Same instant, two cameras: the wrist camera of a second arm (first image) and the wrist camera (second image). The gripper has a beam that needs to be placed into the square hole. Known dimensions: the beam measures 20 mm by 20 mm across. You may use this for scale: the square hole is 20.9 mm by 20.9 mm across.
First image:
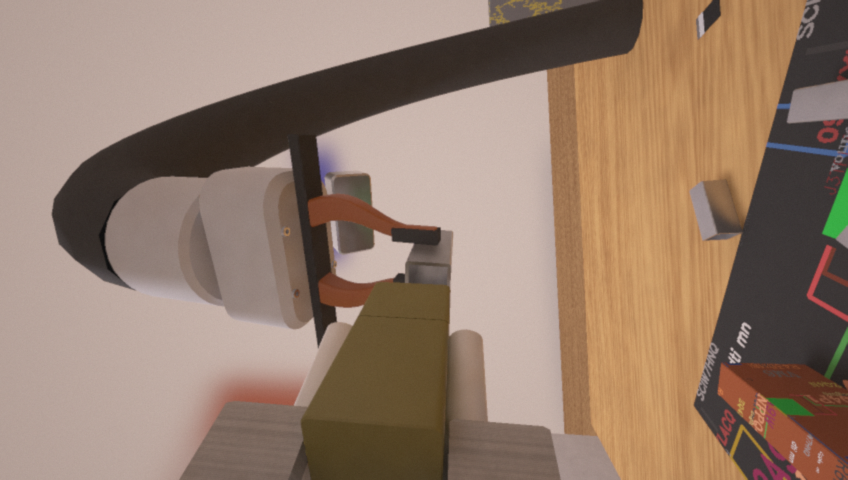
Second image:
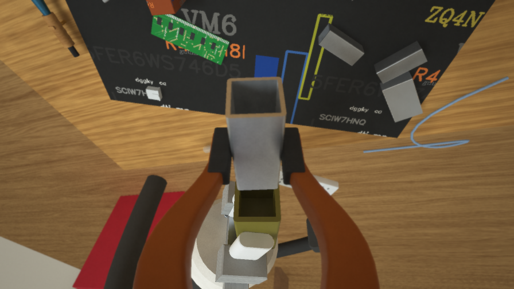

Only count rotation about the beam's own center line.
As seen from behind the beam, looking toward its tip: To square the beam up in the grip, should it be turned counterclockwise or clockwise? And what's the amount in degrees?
clockwise, 2°
